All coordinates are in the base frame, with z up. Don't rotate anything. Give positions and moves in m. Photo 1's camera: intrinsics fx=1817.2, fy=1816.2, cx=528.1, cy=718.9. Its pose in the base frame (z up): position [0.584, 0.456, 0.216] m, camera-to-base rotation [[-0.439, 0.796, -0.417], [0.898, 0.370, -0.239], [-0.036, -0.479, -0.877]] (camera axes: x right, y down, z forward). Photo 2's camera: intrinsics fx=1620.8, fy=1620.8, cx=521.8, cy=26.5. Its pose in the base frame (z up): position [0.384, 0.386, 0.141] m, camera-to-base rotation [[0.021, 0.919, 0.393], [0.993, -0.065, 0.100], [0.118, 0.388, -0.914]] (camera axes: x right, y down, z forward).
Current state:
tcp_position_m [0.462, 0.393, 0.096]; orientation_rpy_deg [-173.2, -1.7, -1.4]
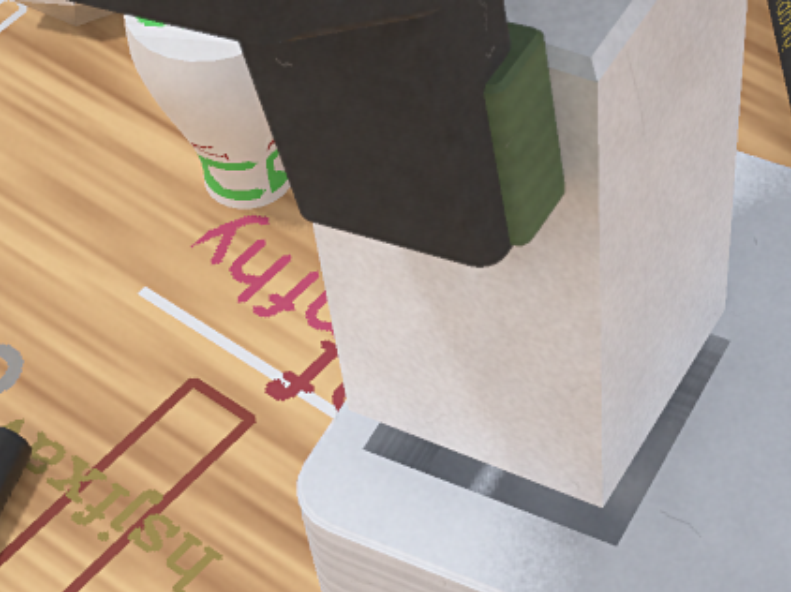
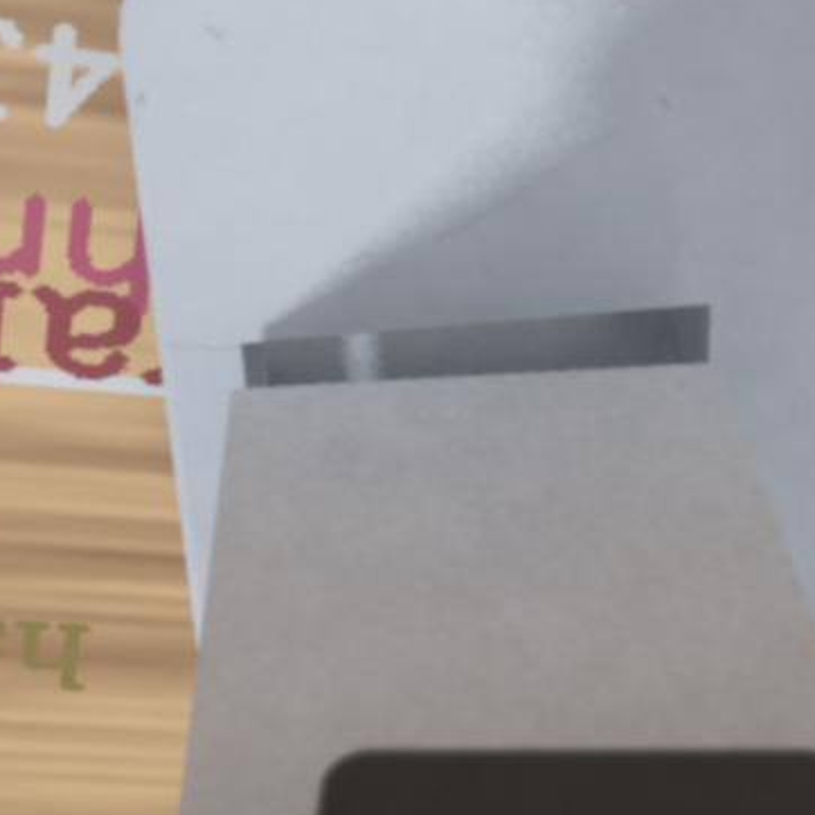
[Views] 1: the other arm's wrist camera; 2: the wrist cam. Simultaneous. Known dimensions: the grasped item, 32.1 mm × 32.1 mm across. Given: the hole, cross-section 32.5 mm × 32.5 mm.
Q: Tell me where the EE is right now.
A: [0.462, 0.393, 0.096]
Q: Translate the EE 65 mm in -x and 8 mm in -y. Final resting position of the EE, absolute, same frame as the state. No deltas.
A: [0.397, 0.385, 0.096]
